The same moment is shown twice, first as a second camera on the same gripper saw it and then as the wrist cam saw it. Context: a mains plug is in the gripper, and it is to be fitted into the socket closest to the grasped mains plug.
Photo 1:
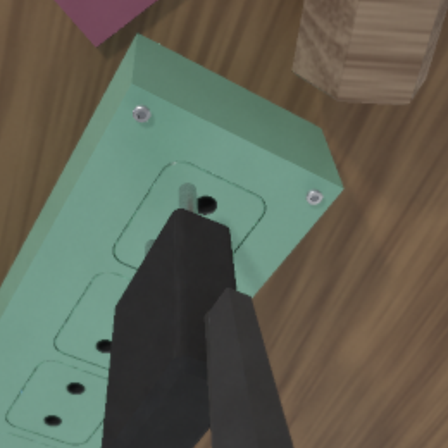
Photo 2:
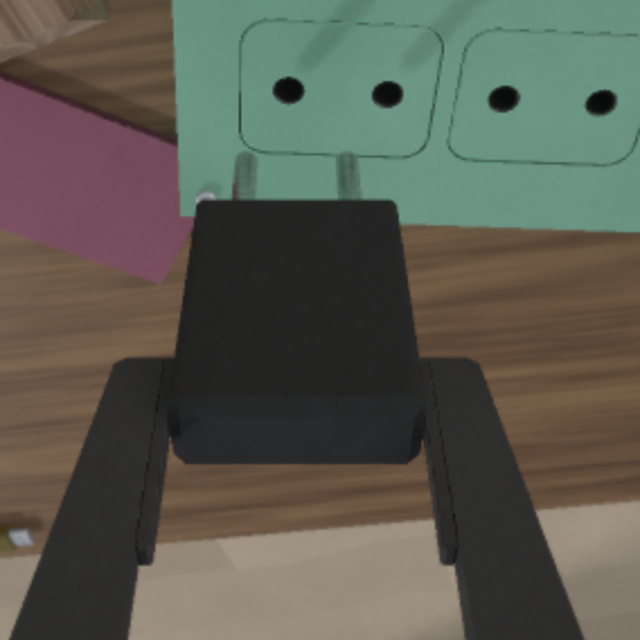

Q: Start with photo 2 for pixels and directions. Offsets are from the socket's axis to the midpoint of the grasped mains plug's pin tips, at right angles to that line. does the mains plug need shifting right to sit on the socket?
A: yes
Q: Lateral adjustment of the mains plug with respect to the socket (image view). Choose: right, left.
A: Right
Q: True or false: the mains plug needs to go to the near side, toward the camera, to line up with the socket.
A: True
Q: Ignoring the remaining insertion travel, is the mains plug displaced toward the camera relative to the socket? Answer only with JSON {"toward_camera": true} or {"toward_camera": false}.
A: {"toward_camera": false}
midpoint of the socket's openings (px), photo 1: [187, 230]
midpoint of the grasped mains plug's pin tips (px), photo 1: [170, 217]
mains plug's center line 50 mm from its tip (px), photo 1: [169, 378]
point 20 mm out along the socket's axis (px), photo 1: [189, 281]
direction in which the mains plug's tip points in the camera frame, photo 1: [0.00, -0.58, 0.82]
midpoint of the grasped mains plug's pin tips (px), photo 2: [296, 159]
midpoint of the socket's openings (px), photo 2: [338, 92]
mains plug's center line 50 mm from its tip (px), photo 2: [296, 369]
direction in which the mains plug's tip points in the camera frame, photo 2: [0.00, -0.58, 0.82]
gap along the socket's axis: 9.2 mm
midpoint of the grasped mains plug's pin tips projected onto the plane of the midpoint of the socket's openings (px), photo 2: [296, 131]
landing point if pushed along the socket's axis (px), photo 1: [170, 196]
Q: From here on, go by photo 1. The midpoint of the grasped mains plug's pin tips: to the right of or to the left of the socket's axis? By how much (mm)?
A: left, 4.4 mm
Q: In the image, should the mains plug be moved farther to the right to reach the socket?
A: Yes
